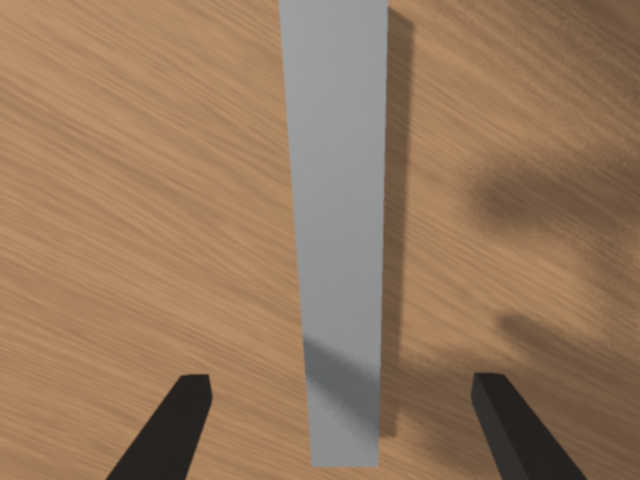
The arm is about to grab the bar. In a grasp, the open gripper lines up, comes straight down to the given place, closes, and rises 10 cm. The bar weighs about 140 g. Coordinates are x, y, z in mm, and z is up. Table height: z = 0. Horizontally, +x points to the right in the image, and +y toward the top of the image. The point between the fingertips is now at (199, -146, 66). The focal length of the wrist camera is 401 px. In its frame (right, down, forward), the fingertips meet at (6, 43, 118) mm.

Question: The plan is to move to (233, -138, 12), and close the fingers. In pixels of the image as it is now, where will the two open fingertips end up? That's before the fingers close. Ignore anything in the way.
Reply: (327, 276) and (518, 273)

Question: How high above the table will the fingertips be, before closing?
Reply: 12 mm

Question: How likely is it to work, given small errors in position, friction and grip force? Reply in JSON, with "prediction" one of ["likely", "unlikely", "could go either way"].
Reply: {"prediction": "unlikely"}

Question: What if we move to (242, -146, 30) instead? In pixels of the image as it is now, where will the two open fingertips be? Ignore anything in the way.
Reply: (350, 318) and (558, 316)

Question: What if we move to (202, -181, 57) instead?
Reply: (237, 443) and (458, 444)

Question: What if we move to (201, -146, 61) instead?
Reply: (222, 374) and (474, 373)

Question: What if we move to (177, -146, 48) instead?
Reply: (161, 345) and (387, 343)

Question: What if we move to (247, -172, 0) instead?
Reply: (355, 329) and (522, 327)

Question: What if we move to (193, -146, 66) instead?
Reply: (189, 384) and (449, 383)

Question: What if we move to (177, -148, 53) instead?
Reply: (155, 359) and (388, 358)
